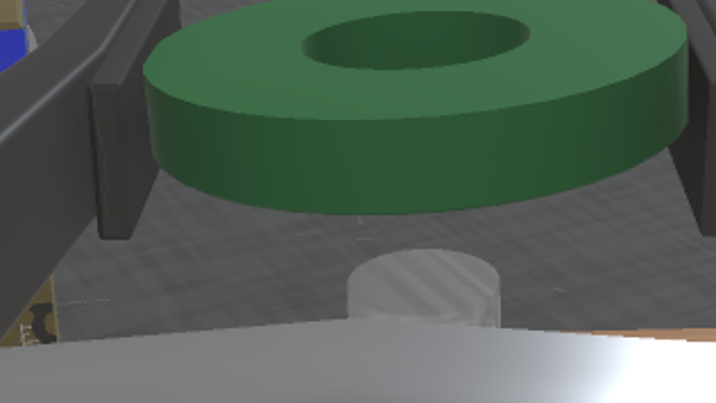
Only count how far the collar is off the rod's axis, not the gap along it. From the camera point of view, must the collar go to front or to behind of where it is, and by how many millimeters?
To behind, 1.7 mm

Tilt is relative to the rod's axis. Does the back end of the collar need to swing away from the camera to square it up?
No

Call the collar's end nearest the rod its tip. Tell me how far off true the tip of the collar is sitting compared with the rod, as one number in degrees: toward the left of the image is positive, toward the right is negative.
-3°

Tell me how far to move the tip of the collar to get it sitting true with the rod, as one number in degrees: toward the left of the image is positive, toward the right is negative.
3°
